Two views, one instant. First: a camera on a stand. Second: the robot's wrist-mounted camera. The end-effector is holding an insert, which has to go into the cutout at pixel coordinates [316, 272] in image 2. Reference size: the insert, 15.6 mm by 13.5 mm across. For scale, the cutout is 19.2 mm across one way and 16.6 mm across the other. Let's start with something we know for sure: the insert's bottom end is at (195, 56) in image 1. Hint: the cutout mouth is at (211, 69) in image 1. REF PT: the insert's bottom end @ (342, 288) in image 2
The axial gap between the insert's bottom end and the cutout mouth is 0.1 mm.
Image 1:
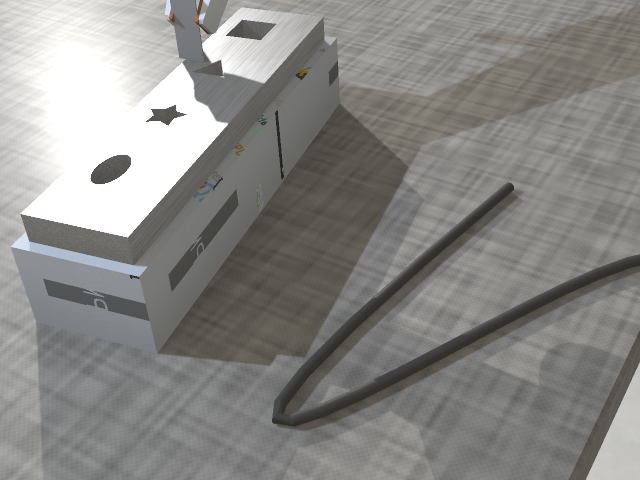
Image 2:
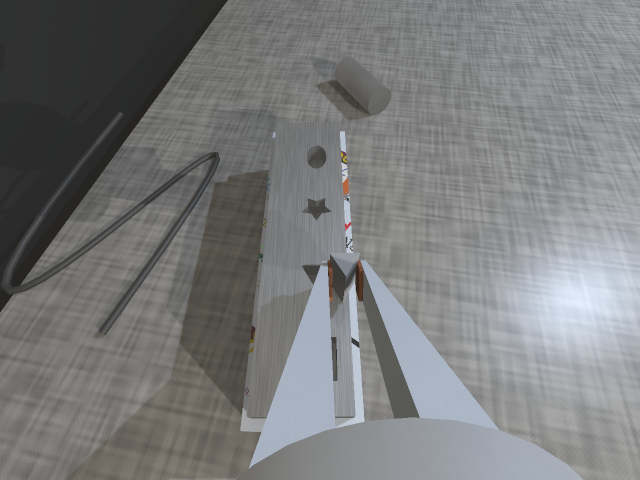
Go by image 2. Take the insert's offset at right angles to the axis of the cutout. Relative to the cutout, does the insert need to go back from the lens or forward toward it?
Back from the lens, 10.4 mm.

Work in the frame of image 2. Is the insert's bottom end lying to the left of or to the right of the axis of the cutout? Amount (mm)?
16.2 mm right
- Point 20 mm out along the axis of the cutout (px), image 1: (206, 35)
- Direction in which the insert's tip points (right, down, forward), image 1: [0.05, 0.78, 0.62]
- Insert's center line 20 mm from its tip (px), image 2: (343, 274)
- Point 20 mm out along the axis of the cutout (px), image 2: (315, 257)
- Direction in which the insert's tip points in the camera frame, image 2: [0.02, 0.53, 0.85]
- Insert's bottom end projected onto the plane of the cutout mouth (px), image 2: (342, 288)
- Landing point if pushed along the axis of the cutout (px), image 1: (195, 56)
